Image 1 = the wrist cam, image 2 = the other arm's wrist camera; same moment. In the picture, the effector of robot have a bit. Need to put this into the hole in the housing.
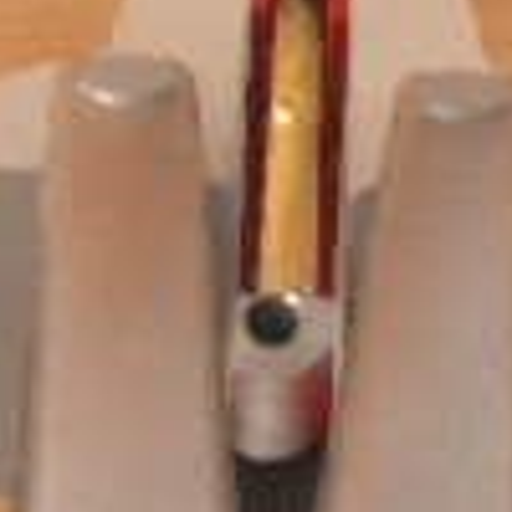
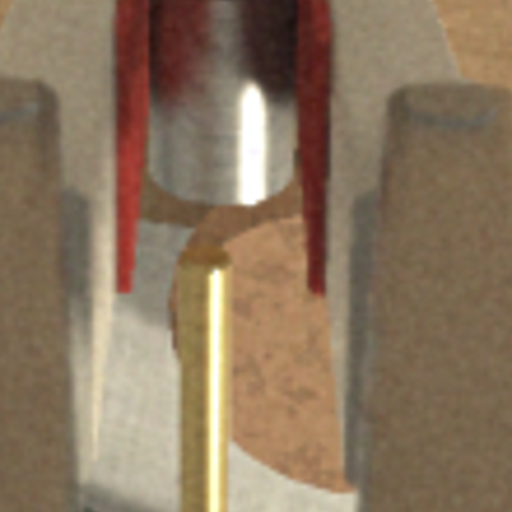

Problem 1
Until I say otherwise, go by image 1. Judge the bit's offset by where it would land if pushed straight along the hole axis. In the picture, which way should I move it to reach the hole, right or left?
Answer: left
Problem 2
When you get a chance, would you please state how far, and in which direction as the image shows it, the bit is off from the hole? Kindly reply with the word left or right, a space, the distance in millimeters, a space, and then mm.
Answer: right 1.2 mm
